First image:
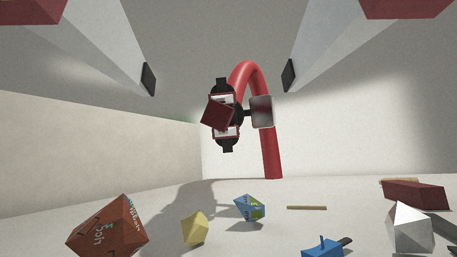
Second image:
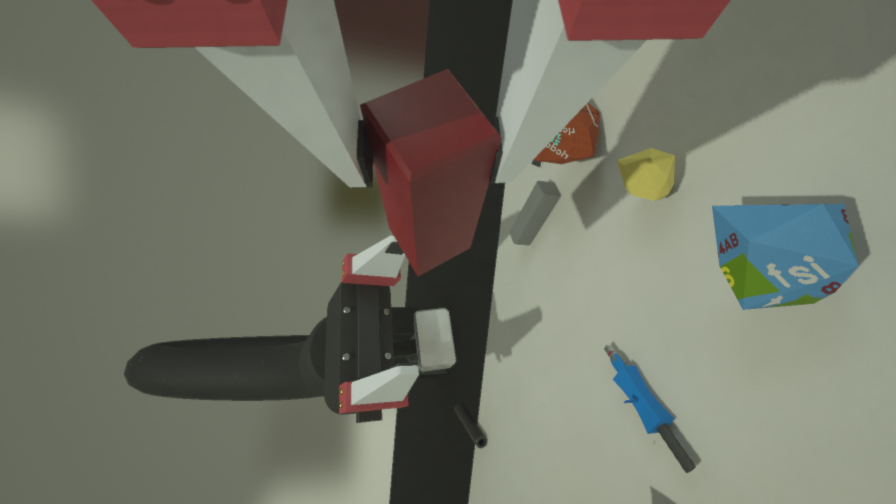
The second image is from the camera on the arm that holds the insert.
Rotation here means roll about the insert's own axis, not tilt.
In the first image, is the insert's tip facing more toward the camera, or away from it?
Toward
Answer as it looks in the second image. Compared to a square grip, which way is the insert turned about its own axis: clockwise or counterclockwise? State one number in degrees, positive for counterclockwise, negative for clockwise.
28
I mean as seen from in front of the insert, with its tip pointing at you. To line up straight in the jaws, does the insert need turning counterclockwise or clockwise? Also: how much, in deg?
Counterclockwise, 28°
